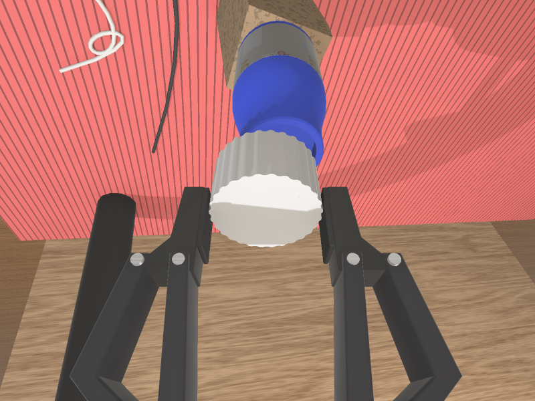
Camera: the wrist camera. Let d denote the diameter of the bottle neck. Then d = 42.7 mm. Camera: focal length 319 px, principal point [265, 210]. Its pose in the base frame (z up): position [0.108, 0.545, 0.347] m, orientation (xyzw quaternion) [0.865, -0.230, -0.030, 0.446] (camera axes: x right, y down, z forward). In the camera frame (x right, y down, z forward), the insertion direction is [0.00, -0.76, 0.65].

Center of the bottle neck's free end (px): [281, 153]
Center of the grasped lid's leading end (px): [265, 172]
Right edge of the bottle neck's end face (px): [322, 152]
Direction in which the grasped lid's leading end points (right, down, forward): [0.00, -0.76, 0.65]
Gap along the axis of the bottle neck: 10.6 mm
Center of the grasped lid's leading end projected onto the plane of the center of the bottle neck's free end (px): [265, 157]
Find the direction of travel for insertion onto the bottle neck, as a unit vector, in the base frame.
[0.11, -0.11, -0.99]
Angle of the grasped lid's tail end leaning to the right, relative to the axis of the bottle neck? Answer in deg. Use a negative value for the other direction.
0
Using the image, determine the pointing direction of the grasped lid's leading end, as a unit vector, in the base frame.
[0.11, -0.12, -0.99]
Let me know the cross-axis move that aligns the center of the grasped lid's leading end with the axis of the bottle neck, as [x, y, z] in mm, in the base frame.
[8.4, -1.1, 1.1]
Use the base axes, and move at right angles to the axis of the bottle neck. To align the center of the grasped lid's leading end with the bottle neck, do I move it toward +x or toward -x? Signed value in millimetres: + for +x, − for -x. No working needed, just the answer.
8.4
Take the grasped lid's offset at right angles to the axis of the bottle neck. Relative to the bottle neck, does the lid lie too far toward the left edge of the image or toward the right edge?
It lies too far toward the left edge.
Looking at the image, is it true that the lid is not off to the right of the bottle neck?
Yes
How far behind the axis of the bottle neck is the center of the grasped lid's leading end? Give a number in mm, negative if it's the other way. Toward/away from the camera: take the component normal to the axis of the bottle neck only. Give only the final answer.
2.2
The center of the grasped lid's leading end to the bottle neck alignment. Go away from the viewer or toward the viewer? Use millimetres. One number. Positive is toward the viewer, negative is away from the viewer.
2.2
